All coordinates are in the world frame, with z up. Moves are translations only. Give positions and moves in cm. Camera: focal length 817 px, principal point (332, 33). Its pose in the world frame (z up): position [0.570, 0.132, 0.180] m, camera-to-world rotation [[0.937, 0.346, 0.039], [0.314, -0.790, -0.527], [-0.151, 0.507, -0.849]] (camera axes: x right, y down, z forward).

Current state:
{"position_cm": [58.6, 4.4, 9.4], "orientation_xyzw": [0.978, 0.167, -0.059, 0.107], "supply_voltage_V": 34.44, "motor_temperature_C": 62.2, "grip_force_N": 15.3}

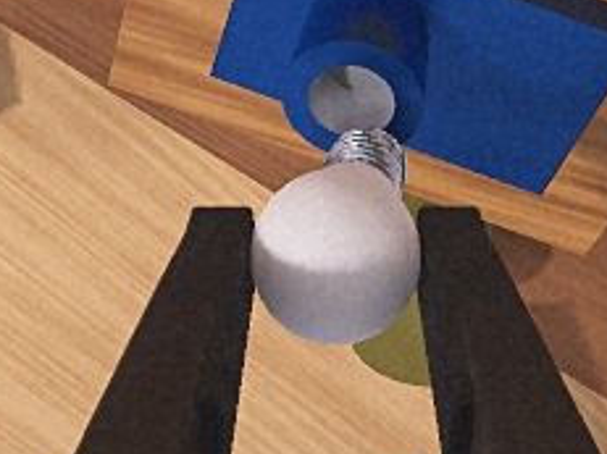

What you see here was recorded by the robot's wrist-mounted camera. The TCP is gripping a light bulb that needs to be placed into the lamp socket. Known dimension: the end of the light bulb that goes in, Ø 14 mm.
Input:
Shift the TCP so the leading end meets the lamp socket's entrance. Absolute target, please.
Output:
[58.0, 5.1, 8.9]

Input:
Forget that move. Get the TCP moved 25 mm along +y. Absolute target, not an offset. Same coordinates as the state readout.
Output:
[58.6, 6.9, 9.4]
